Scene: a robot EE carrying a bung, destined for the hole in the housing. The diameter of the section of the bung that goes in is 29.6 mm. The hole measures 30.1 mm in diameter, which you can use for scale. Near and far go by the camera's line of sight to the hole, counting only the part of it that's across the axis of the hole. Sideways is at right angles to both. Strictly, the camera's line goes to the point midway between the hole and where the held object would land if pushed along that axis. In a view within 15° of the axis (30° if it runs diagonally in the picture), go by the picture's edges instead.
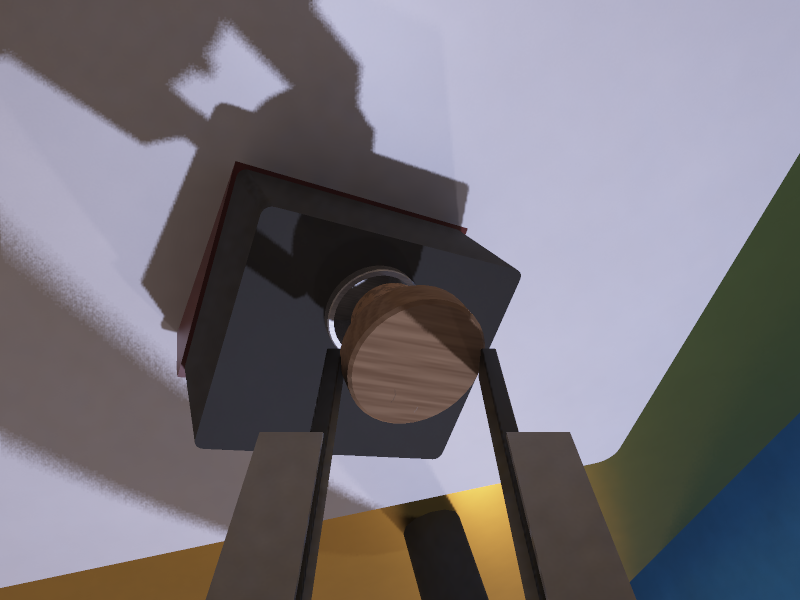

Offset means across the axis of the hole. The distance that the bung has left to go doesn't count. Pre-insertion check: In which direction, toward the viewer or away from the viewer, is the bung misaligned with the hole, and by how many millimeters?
Toward the viewer, 3.4 mm
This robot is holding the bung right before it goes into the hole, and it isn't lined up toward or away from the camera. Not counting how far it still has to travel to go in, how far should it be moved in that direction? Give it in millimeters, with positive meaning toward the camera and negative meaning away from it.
-3.4 mm
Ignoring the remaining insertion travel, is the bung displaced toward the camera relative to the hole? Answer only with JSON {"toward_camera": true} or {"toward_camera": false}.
{"toward_camera": true}
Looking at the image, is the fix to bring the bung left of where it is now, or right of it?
The fix is to bring it left.
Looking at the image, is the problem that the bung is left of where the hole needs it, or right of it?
It's right of it.
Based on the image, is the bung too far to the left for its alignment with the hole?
No
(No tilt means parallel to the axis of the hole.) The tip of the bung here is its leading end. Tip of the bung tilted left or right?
Right
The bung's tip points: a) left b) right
b
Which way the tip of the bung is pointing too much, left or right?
It points too much to the right.
